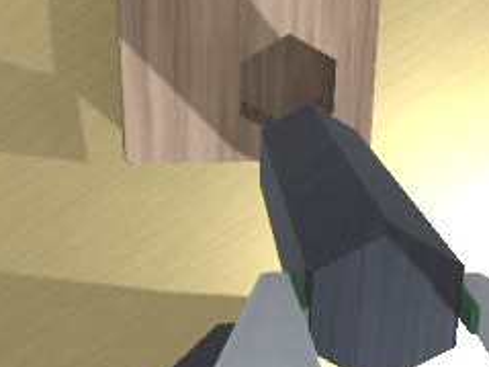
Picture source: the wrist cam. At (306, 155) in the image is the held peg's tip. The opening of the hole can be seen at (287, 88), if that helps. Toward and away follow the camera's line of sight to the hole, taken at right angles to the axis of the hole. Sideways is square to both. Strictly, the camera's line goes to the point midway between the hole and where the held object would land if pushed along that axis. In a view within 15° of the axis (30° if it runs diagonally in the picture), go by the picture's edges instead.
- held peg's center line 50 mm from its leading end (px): (335, 213)
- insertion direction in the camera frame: [-0.02, -0.35, 0.94]
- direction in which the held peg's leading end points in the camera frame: [0.00, -0.30, 0.95]
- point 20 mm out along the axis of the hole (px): (297, 105)
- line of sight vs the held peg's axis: 17.7°
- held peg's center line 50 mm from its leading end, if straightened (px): (339, 222)
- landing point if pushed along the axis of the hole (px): (303, 147)
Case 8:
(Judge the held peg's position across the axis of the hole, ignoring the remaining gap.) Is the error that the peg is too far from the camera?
Yes
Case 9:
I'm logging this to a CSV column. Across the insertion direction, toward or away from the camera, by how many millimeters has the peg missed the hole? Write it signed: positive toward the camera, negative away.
-19.0
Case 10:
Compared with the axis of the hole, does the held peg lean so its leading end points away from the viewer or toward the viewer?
away
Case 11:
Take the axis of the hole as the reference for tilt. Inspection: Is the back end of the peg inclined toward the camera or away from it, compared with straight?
The back end is inclined 2.9° toward the camera.
